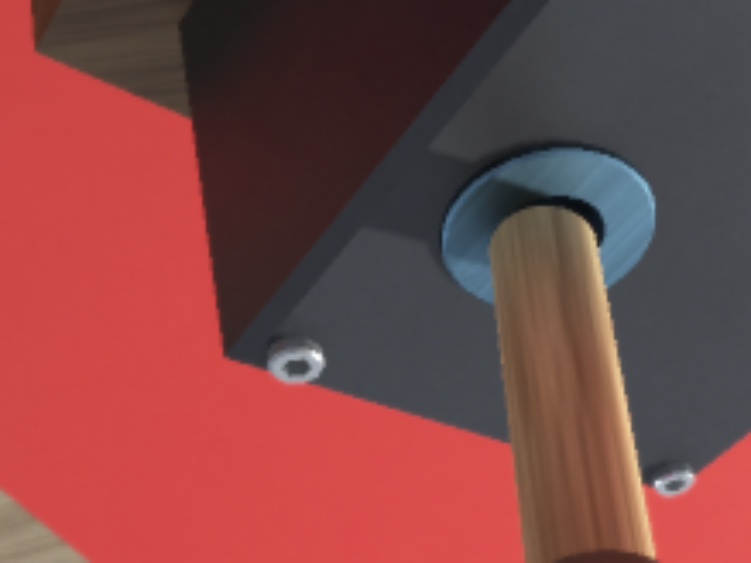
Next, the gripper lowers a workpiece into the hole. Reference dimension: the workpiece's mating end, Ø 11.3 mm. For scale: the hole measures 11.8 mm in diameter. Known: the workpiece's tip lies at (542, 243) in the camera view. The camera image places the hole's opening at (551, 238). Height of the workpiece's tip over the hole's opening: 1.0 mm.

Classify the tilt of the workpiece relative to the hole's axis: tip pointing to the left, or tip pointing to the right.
Right

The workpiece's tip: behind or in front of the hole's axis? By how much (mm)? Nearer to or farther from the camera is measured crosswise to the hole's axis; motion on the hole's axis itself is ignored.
0.6 mm in front

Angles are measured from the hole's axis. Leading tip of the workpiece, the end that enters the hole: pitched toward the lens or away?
Away

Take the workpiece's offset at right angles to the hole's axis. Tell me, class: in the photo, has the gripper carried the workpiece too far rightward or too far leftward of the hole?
It has carried it too far leftward.

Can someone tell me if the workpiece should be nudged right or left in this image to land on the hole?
It should be nudged right.

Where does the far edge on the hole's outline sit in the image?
(560, 274)

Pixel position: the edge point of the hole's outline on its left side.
(497, 252)

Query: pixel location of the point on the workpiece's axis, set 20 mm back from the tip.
(562, 378)

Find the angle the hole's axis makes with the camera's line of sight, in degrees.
48.0

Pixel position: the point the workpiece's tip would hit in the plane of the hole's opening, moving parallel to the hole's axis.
(540, 236)

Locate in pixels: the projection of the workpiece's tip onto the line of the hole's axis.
(552, 244)

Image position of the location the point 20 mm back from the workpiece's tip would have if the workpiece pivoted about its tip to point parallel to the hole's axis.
(584, 396)
